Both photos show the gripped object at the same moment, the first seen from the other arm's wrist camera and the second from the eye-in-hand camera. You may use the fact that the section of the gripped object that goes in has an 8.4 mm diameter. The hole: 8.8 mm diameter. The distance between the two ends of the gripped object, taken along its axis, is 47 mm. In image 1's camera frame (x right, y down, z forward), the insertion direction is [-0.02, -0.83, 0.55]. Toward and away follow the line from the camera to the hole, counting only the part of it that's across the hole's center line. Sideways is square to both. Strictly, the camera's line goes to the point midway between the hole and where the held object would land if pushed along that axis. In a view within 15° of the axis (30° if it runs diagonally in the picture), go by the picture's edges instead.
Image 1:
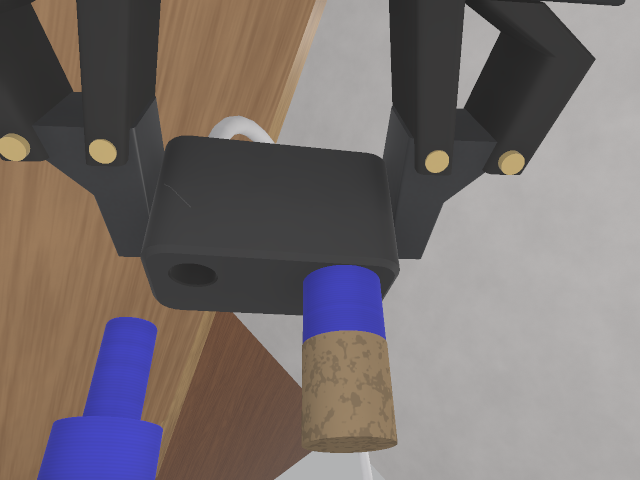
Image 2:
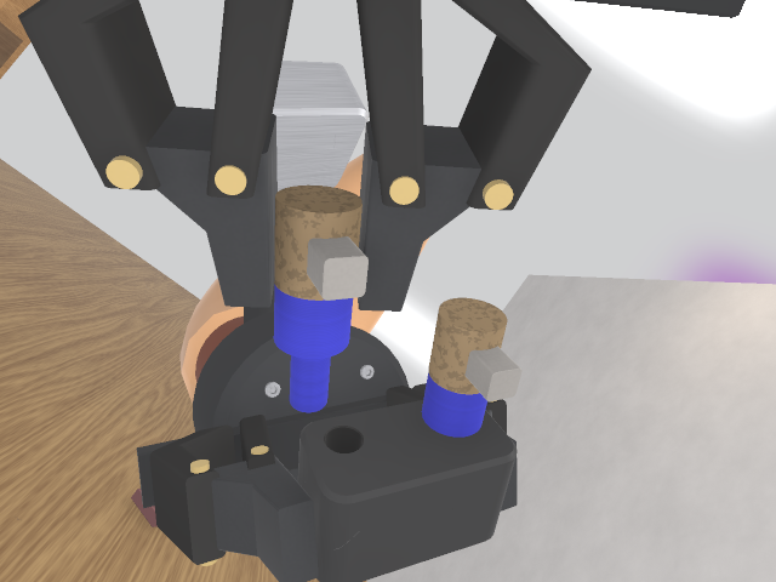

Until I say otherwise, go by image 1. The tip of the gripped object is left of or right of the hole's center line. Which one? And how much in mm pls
left, 8.8 mm
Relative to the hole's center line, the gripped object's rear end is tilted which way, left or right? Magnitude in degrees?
0°
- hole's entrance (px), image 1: (193, 275)
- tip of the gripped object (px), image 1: (132, 326)
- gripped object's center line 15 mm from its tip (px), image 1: (112, 416)
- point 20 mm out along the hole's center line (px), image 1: (177, 378)
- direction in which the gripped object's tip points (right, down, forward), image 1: [-0.02, -0.83, 0.55]
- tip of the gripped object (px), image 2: (308, 400)
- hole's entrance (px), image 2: (343, 439)
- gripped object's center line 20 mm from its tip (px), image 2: (312, 323)
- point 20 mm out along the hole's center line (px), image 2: (350, 369)
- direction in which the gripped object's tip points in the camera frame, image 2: [-0.11, 0.89, 0.45]
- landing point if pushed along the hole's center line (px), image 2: (306, 440)
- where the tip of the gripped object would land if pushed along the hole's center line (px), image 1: (145, 268)
